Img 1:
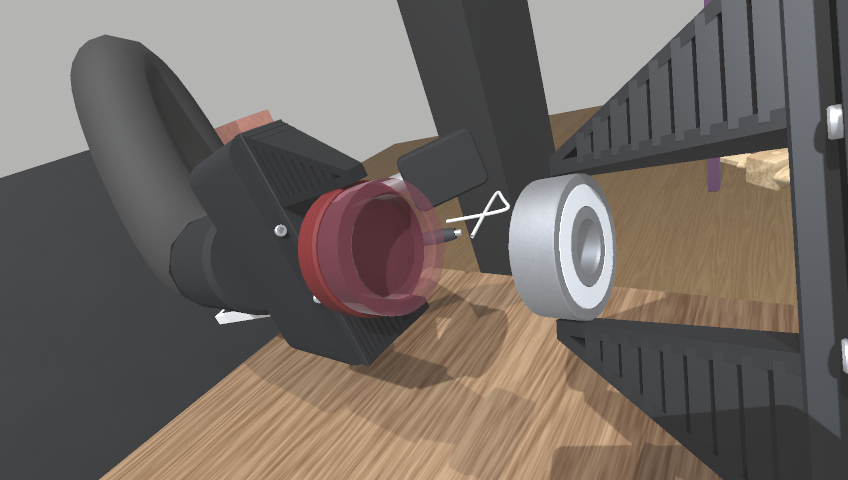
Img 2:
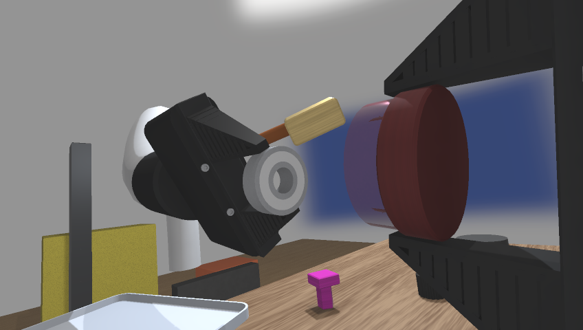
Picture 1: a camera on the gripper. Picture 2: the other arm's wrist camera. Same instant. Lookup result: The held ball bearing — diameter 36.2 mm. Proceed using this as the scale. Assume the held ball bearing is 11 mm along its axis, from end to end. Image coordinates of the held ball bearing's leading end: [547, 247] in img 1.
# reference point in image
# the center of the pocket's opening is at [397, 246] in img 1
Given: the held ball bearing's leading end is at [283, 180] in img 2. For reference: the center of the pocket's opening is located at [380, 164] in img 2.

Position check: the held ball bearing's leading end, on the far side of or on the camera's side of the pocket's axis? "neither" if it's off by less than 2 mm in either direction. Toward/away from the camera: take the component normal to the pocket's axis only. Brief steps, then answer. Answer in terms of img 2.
Img 2: leading end at [283, 180], pocket at [380, 164]
Img 1: leading end at [547, 247], pocket at [397, 246]
Let g be the gap along the axis, d the offset away from img 2's camera, and s the offset downward in img 2
s ≈ 7.1 mm
In img 2 it looks 48.1 mm out along the axis: 0.88 g - 0.48 d + 0.02 s = 48.1
In img 1 it looks 3.9 mm across the axis (down is positive): 0.47 d + 0.88 s = 3.9
Solving: g = 51.8 mm, d = -5.0 mm
So: Camera's side
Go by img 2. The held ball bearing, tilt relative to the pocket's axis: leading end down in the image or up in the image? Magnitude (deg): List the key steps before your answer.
Leading end at [283, 180]
10 mm back along its center line: [271, 180]
If it were straight, that would be at [271, 180]
The difference has a component of 0.4 px down in the image
At about 1.82 px/mm, that's 0.4 / 1.82 = 0.2 mm
Its back end leans asin(0.2 / 10) = 1° that way, so its leading end points up in the image
So: 1° up
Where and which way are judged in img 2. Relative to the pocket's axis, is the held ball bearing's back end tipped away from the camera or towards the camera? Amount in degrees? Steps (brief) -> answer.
Leading end at [283, 180]
10 mm back along its center line: [271, 180]
If it were straight, that would be at [271, 180]
The difference has a component of 0.2 px away from the camera
At about 1.42 px/mm, that's 0.2 / 1.42 = 0.1 mm
Its back end leans asin(0.1 / 10) = 1° that way, so its leading end points towards the camera
So: 1° away
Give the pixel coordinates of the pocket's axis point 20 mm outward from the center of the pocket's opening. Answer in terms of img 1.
[439, 242]
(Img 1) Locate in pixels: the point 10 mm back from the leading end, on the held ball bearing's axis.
[584, 246]
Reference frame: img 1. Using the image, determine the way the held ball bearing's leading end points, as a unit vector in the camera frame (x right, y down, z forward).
[-0.69, 0.04, 0.72]
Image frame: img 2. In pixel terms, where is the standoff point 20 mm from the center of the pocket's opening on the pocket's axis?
[338, 165]
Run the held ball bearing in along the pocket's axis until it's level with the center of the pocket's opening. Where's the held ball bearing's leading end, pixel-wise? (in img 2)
[373, 182]
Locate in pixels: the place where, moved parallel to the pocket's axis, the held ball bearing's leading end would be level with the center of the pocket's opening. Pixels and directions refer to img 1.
[414, 255]
